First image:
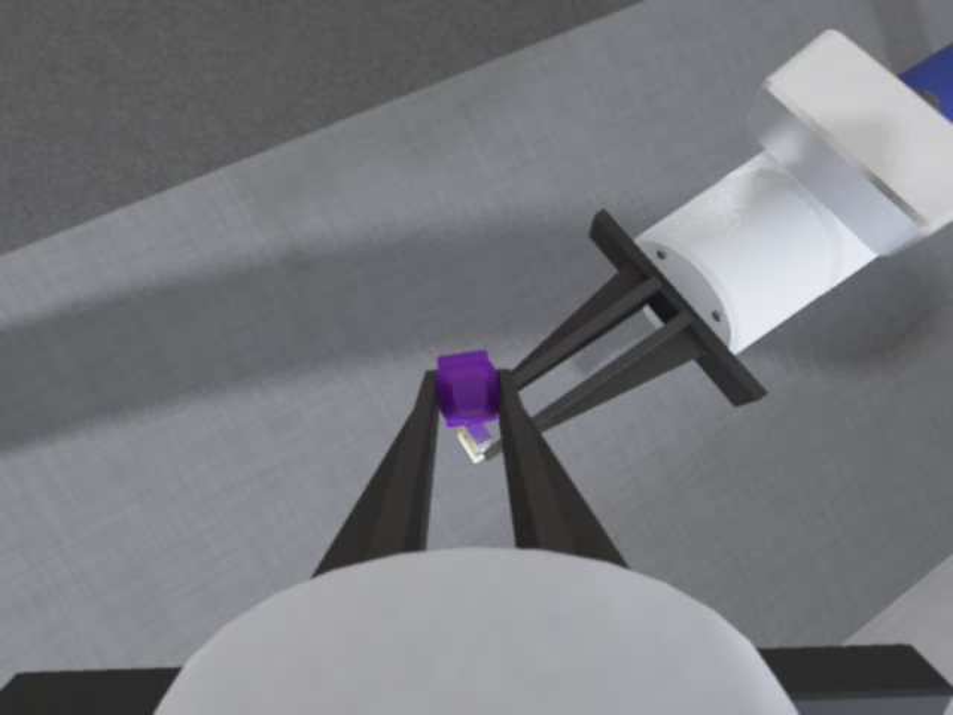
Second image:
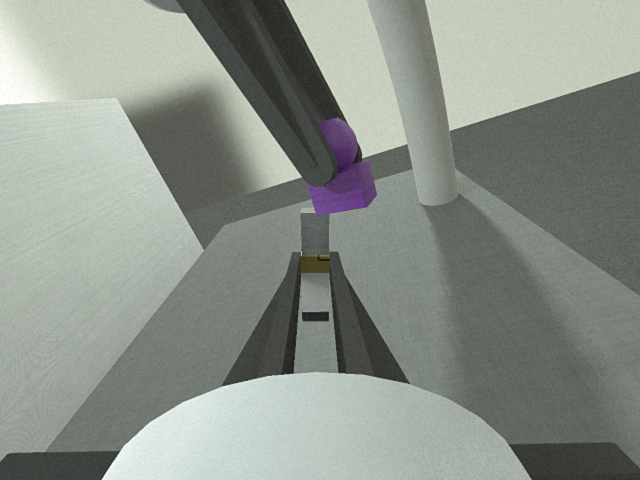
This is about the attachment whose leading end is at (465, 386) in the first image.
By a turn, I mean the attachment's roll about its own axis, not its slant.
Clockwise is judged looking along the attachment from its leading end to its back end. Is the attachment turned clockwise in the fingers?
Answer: yes
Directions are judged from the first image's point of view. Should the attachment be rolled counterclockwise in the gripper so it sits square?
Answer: no
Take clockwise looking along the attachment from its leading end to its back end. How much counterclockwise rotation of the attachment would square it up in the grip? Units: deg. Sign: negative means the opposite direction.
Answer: +7
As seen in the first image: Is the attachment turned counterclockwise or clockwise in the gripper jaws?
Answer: counterclockwise
